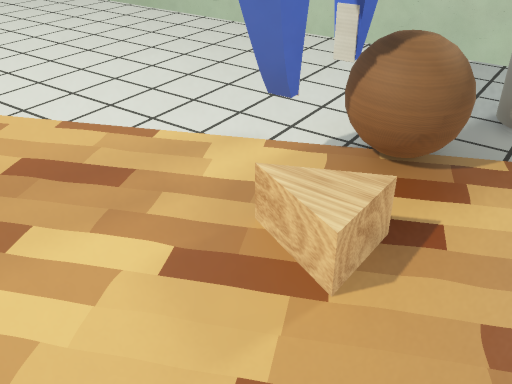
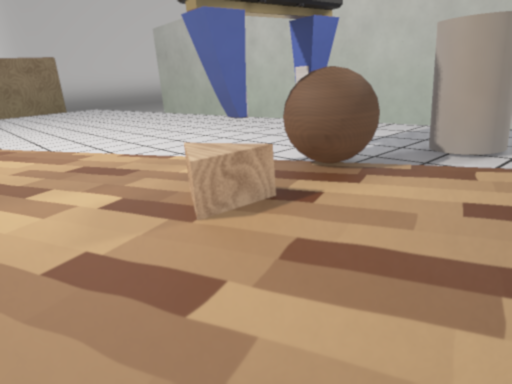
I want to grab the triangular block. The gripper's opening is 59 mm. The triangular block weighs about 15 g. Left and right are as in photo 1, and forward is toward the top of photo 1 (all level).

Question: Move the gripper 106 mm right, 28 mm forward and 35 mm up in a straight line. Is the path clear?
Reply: No.
